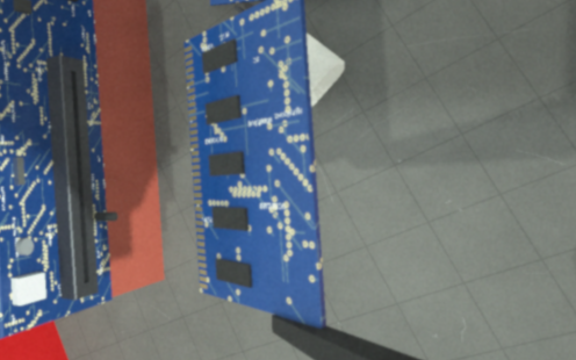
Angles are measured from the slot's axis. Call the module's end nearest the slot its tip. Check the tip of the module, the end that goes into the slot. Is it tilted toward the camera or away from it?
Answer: Away from it
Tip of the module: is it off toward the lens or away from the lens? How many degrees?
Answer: Away from the lens, 26°
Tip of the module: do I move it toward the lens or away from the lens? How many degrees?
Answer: Toward the lens, 26°
